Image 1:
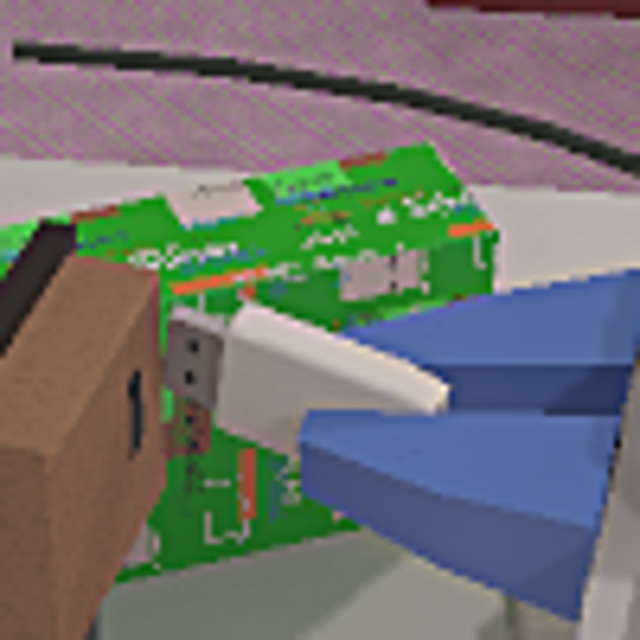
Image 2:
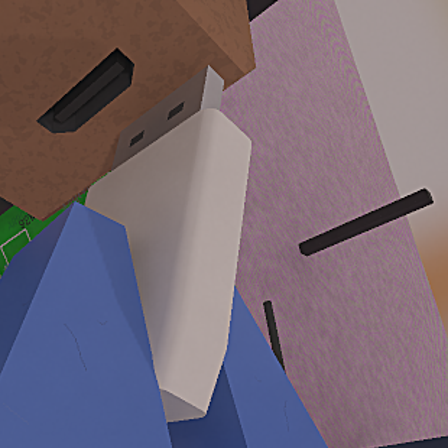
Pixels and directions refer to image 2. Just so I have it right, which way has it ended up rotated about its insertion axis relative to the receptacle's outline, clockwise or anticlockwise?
Anticlockwise

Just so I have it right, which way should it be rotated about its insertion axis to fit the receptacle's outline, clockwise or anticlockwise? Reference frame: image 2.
Clockwise

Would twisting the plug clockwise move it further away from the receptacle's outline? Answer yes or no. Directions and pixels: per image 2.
No

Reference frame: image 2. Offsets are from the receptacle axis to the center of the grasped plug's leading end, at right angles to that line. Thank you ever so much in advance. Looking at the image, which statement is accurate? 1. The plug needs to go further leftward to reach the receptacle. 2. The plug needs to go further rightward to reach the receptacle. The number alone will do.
1

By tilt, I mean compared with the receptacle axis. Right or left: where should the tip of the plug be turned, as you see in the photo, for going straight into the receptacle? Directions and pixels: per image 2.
left
